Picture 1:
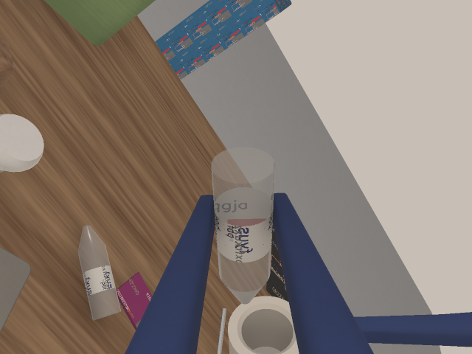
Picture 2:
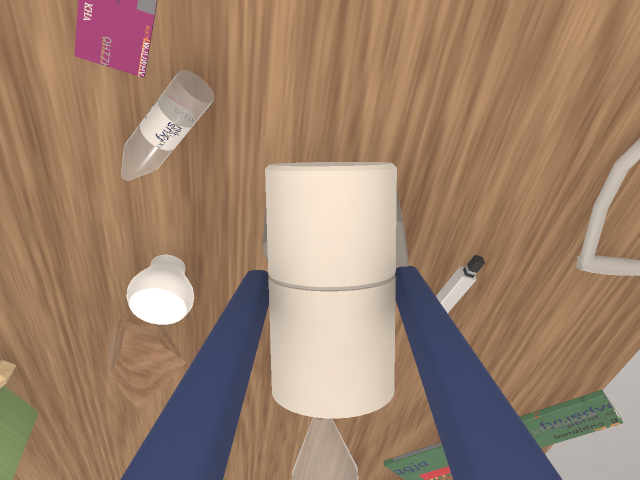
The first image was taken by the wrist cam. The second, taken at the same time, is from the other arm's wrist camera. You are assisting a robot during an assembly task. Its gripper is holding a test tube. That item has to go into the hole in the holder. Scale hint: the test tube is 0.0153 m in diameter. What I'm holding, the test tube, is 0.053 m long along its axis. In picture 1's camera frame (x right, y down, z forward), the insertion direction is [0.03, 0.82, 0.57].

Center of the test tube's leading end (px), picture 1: x=245, y=299
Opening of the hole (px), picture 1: x=267, y=327
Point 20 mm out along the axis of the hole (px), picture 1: x=268, y=287
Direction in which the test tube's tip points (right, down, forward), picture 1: [0.02, 0.80, 0.60]
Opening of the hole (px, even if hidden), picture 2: x=332, y=388
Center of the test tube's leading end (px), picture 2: x=321, y=415
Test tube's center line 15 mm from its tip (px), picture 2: x=325, y=476
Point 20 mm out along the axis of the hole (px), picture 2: x=333, y=474
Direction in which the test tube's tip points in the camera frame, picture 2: [-0.05, -0.99, -0.16]
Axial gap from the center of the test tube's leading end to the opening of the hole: 10.2 mm
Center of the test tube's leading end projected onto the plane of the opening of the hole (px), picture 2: x=321, y=373
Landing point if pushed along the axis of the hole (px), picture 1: x=245, y=319
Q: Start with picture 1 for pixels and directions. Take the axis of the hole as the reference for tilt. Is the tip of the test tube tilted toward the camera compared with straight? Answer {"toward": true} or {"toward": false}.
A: {"toward": false}
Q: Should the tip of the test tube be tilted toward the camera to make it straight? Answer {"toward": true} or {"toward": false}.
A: {"toward": true}
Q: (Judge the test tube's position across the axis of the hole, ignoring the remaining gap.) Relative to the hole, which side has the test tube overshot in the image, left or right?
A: Left
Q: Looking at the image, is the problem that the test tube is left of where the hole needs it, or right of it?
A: It's left of it.
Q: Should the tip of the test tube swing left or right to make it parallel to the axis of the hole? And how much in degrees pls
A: Right, 1 degree
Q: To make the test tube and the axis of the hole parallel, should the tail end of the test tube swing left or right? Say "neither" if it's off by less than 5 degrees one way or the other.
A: neither
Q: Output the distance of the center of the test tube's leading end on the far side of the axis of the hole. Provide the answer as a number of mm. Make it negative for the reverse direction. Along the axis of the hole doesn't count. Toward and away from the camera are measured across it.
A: 3.3
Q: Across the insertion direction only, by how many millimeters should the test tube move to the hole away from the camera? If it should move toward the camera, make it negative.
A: -3.3 mm
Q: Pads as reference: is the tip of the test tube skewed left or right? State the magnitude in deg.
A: 0 degrees
